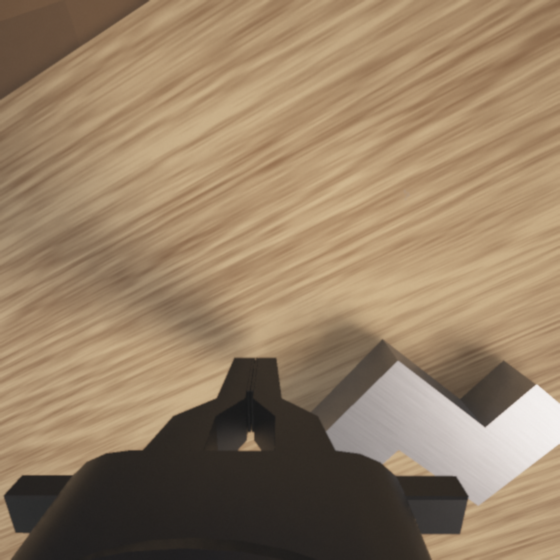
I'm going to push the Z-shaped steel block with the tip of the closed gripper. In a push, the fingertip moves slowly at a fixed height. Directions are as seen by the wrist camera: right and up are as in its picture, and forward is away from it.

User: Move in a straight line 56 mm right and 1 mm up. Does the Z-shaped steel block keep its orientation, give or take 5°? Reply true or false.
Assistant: false
